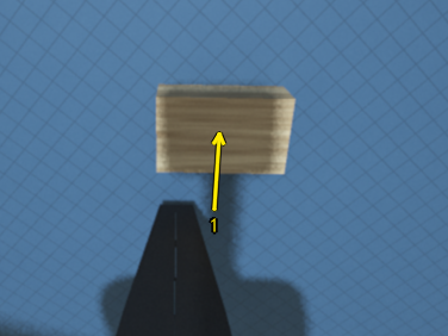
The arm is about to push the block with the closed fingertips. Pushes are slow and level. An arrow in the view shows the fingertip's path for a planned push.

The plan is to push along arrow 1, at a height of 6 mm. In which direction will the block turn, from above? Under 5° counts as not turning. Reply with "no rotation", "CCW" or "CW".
no rotation
